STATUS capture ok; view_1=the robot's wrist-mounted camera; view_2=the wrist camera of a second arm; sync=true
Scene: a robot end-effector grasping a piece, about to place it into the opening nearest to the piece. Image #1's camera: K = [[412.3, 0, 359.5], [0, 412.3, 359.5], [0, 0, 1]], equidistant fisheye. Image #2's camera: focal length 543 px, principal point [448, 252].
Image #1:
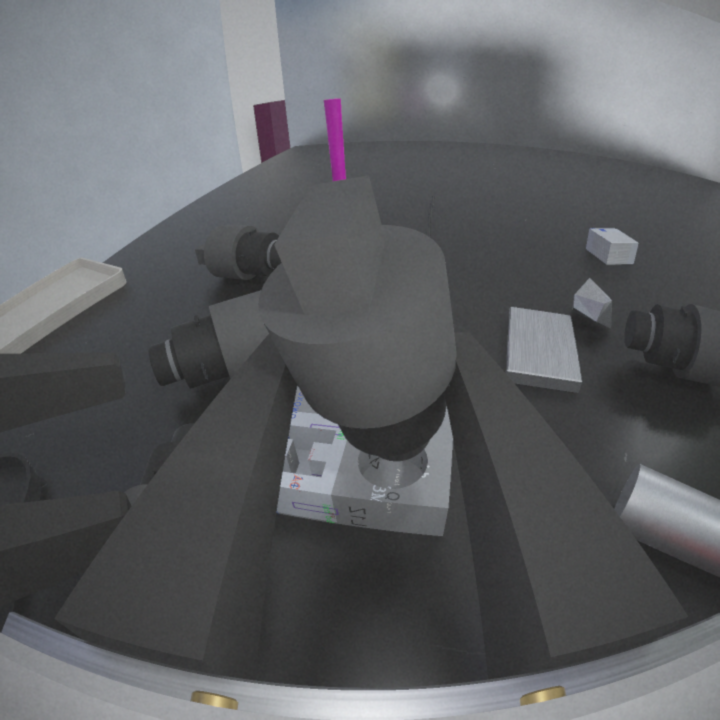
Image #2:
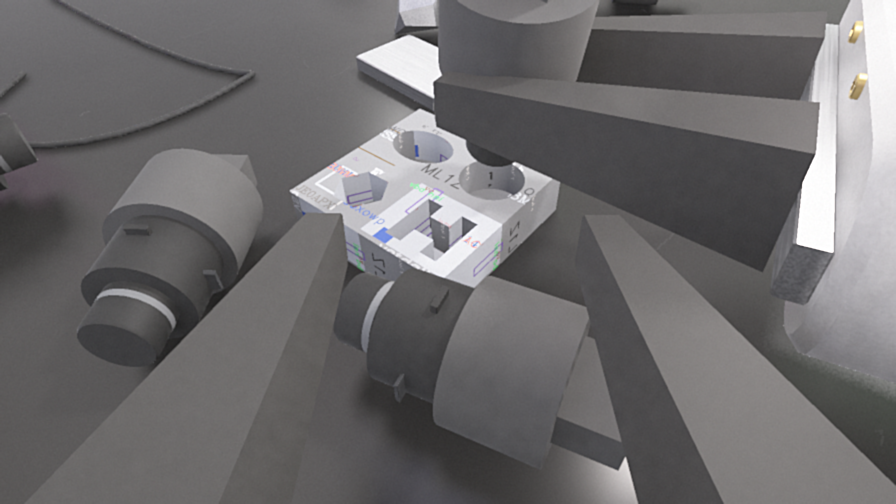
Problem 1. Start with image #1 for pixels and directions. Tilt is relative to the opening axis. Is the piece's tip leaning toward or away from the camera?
It's leaning away from the camera.

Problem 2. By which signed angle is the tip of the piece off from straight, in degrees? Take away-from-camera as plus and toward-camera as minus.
+9.3°

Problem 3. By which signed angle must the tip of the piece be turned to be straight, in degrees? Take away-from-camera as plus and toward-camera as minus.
-9.3°

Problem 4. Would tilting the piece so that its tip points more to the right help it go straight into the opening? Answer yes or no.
no

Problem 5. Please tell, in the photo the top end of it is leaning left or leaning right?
left

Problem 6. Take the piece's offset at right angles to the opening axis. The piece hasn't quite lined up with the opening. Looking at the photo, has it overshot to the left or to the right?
It has overshot to the right.

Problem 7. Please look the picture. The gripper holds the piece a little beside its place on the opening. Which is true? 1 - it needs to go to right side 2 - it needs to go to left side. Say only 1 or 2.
2

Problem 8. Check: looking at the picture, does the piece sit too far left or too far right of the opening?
Too far right
